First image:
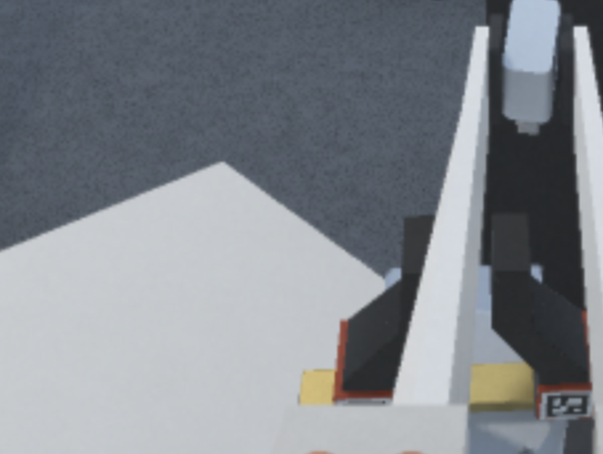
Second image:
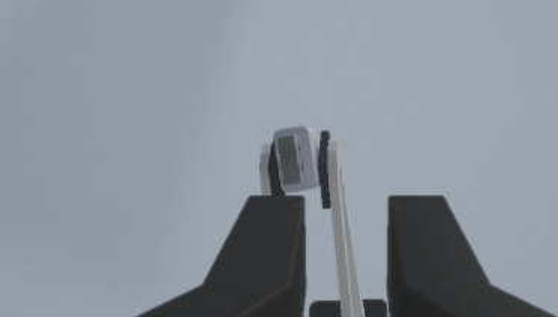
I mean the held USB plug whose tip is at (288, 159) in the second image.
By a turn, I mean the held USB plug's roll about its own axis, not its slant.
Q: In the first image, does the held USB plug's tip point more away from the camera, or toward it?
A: away

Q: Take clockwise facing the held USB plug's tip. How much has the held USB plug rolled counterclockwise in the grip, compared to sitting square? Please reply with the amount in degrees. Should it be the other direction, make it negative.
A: 7

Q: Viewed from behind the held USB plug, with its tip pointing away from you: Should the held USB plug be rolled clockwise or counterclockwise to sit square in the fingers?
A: counterclockwise
